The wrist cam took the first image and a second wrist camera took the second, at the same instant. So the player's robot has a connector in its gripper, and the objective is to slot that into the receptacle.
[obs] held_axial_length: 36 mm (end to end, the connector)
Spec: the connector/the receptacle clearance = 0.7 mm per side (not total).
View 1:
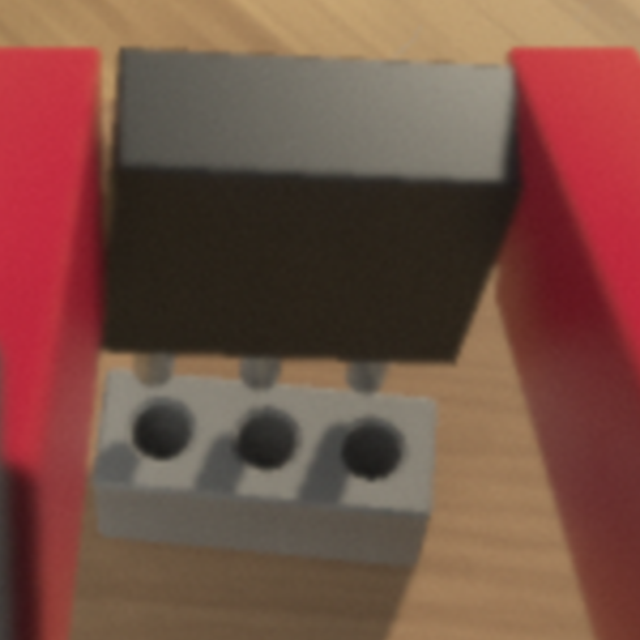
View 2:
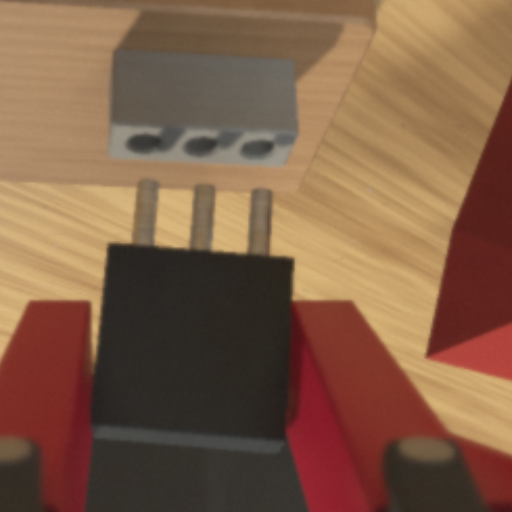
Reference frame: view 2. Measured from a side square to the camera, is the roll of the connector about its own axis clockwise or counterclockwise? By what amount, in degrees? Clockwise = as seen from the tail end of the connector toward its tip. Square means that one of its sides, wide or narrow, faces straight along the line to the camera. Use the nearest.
1° clockwise
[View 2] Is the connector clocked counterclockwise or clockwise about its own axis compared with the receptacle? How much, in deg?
6° counterclockwise
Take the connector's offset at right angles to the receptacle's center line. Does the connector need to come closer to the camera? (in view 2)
Yes.
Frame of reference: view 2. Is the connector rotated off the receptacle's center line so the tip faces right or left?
Right
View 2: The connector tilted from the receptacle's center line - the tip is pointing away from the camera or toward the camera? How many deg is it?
3° toward
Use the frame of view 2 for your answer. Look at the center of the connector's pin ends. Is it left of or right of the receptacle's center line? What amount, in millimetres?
0.3 mm right
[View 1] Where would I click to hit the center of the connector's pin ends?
(259, 371)
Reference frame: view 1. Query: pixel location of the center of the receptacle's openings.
(266, 440)
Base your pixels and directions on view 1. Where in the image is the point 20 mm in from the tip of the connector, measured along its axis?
(290, 240)
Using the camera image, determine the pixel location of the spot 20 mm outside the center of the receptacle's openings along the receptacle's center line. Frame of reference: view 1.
(272, 334)
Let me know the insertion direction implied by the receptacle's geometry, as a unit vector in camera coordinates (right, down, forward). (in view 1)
[0.00, 0.52, 0.86]
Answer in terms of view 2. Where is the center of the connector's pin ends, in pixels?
(205, 188)
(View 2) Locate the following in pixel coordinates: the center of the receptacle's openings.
(201, 147)
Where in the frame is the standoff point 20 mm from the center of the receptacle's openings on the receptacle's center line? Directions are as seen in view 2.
(204, 279)
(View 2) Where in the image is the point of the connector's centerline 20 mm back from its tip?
(194, 324)
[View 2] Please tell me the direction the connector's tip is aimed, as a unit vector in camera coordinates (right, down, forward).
[0.09, -0.94, 0.32]
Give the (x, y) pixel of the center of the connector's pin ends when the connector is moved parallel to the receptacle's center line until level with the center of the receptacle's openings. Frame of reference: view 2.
(204, 160)
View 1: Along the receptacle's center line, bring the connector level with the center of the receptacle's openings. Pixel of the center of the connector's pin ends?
(258, 394)
